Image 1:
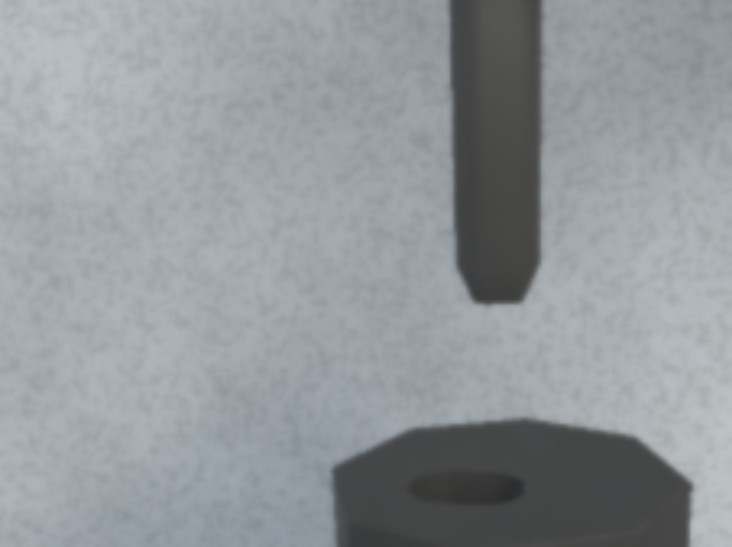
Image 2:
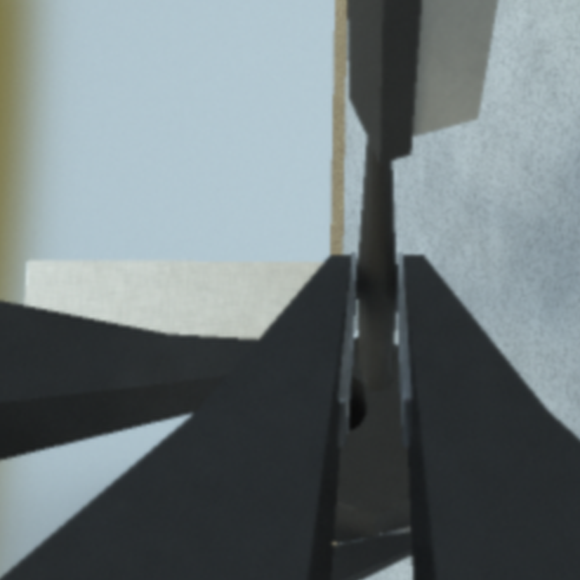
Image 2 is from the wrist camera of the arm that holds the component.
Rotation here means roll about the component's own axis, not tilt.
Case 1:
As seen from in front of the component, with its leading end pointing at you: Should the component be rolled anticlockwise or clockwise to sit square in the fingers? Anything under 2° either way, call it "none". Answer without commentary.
anticlockwise
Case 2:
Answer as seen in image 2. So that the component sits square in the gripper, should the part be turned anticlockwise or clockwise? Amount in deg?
21° clockwise
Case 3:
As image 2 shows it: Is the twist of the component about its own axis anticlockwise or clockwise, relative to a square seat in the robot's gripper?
anticlockwise
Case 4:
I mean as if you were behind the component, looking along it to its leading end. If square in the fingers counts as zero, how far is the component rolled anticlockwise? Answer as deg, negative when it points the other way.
+21
